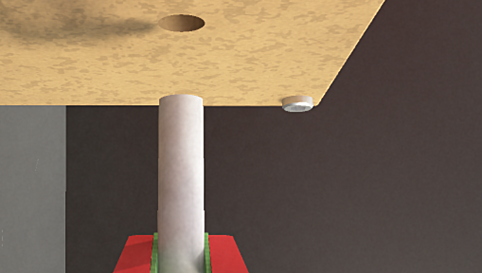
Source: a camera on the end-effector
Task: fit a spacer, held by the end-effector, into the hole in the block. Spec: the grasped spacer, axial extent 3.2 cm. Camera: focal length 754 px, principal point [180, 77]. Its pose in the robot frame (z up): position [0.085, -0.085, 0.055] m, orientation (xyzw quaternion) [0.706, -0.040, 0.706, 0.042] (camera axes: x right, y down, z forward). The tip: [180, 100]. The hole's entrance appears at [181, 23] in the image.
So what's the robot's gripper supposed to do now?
It's lined up and straight, so guide it straight in.
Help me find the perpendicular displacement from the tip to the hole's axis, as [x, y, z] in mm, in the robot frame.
[-0.3, 0.2, 0.1]
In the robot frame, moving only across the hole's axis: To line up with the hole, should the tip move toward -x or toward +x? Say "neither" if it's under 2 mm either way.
neither
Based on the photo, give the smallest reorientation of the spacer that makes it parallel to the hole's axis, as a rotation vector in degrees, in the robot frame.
[0, 0, 0]
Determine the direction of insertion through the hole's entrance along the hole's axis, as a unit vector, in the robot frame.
[0.41, 0.91, 0.00]
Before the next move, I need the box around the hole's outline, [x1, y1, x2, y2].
[157, 14, 204, 31]
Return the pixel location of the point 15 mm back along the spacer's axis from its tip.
[180, 197]
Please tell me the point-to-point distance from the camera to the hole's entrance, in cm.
12.0 cm
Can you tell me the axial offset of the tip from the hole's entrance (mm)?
12.6
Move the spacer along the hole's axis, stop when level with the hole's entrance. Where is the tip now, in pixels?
[181, 24]
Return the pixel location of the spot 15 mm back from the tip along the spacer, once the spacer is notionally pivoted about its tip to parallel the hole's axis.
[180, 197]
